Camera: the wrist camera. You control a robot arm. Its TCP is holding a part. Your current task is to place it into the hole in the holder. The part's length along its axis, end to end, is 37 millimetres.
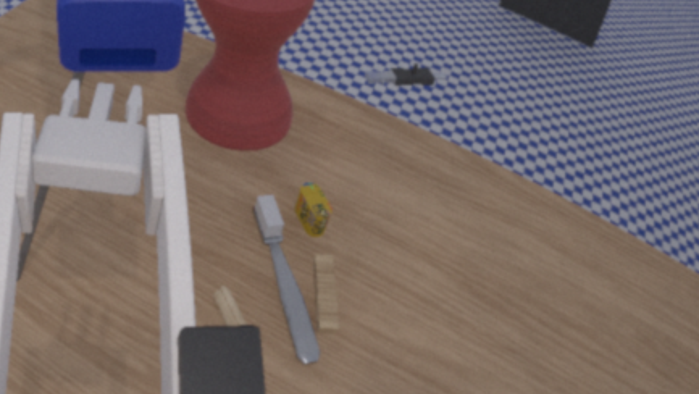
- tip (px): (105, 91)
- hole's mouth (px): (117, 57)
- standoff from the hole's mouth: 0.0152 m
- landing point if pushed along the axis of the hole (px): (105, 54)
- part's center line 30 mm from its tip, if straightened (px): (106, 181)
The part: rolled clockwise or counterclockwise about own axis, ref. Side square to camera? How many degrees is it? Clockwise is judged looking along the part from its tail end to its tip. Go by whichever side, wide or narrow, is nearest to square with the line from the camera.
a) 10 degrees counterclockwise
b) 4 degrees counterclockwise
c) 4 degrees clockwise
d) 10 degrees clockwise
a
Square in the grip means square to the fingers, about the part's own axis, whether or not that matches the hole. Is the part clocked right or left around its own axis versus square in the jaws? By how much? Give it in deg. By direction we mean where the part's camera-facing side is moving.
right, 1 degree
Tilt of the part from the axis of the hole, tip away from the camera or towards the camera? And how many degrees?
away, 15 degrees
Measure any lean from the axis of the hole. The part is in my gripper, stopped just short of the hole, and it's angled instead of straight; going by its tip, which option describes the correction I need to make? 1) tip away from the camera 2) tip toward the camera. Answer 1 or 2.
2
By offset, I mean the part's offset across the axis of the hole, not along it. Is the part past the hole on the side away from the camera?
No
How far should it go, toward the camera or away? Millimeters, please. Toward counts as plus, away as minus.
-1.4 mm
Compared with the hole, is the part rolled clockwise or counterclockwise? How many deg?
clockwise, 1 degree
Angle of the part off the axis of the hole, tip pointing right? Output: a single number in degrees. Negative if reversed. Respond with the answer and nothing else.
8
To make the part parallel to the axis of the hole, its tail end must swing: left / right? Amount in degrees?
right, 8 degrees
